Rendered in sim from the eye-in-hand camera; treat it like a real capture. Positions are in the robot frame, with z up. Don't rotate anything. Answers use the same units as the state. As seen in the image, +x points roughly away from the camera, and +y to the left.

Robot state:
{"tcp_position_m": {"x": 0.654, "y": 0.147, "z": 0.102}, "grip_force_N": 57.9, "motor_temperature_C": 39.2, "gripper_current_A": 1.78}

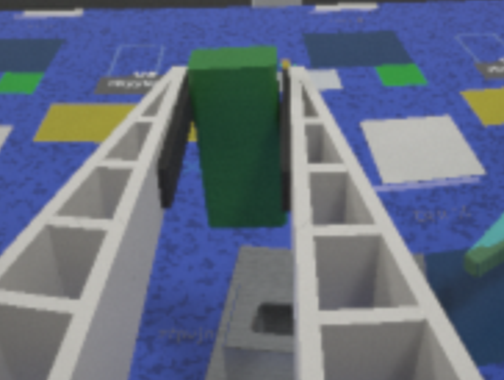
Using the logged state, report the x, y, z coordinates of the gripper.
{"x": 0.654, "y": 0.147, "z": 0.102}
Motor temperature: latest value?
39.2 C
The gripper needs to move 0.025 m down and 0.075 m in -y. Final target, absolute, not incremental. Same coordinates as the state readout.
{"x": 0.654, "y": 0.072, "z": 0.077}
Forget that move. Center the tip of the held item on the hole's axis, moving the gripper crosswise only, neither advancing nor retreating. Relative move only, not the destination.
{"x": -0.003, "y": -0.011, "z": 0.000}
